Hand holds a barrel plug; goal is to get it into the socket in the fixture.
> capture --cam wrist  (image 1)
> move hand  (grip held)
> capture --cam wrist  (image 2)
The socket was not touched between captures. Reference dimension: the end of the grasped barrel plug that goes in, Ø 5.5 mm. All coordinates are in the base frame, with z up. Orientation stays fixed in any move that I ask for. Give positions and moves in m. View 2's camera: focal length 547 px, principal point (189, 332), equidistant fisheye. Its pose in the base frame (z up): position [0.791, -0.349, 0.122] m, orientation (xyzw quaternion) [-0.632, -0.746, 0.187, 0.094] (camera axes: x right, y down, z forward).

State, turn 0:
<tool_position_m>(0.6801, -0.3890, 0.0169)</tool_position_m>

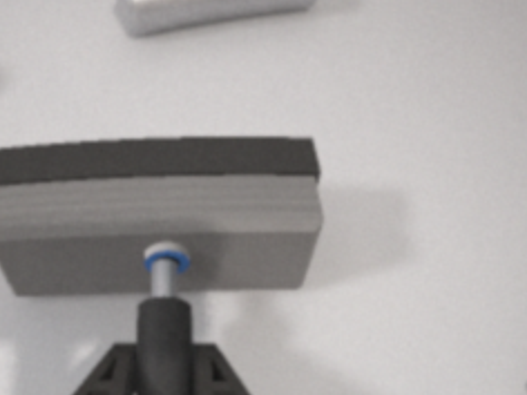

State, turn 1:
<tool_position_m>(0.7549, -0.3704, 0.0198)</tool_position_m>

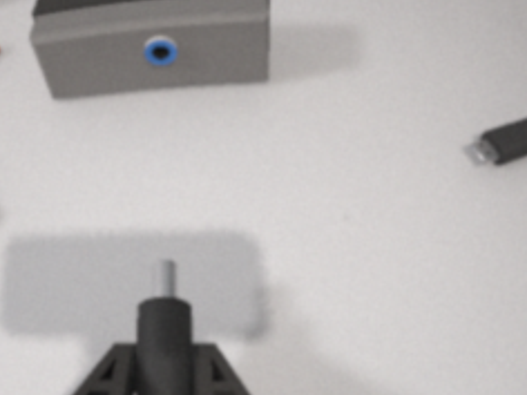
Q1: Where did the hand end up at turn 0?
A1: (0.6801, -0.3890, 0.0169)
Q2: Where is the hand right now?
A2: (0.7549, -0.3704, 0.0198)
